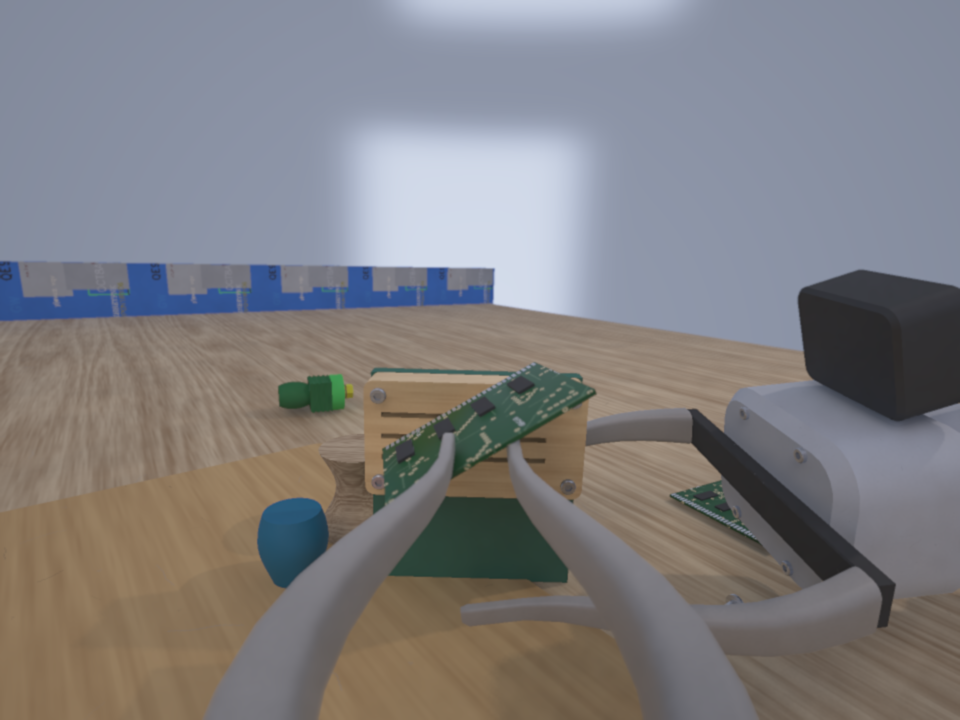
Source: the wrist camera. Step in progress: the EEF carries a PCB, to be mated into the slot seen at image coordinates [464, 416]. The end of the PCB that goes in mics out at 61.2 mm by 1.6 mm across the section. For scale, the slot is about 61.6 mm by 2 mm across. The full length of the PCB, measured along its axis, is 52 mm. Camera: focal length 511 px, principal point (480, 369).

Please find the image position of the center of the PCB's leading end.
(460, 406)
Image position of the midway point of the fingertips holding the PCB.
(480, 441)
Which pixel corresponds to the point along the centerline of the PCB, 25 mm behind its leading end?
(474, 424)
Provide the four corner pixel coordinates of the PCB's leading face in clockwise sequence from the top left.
(384, 446), (531, 363), (533, 367), (387, 450)
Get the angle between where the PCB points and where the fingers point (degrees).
12
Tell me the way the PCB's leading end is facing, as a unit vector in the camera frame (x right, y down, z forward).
[-0.20, -0.15, 0.97]
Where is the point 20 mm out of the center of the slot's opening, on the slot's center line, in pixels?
(462, 435)
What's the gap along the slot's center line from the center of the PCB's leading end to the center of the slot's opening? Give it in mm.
8.0 mm
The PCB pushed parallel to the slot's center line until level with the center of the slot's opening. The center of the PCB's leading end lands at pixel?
(461, 399)
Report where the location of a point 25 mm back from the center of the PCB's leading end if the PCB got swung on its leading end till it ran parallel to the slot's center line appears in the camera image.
(457, 429)
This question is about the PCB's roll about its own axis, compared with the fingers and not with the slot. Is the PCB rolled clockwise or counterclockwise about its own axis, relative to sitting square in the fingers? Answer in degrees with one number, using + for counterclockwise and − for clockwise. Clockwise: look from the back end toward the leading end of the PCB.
28
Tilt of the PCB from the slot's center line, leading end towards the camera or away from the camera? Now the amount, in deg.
5° away
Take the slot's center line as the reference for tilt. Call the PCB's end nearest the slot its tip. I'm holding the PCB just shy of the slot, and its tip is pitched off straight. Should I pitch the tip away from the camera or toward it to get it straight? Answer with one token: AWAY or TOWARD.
TOWARD
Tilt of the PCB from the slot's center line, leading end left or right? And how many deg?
11° left
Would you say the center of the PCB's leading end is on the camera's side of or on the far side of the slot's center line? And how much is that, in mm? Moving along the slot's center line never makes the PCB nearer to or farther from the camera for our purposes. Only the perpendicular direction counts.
6.4 mm to the camera's side
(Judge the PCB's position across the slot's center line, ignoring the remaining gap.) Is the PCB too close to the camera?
Yes.
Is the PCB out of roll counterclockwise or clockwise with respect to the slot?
Counterclockwise
